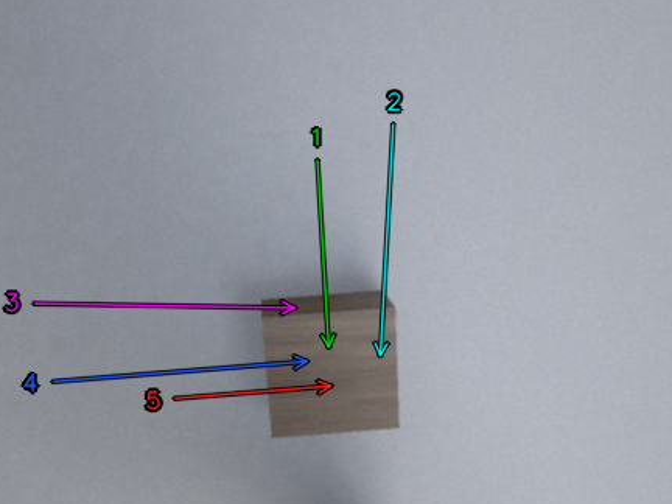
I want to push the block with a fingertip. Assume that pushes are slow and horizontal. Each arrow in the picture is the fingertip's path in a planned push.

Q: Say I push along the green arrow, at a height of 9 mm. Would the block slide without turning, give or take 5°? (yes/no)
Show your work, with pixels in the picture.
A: The push goes from (317, 160) to (328, 347).
In the picture, it goes mostly down.
The center of mass is at (328, 362). Projected to the push's height, it's at (329, 366).
The push's line passes through the center of mass.
Pushing down, through the center of mass, slides it with almost no turn.
Answer: yes
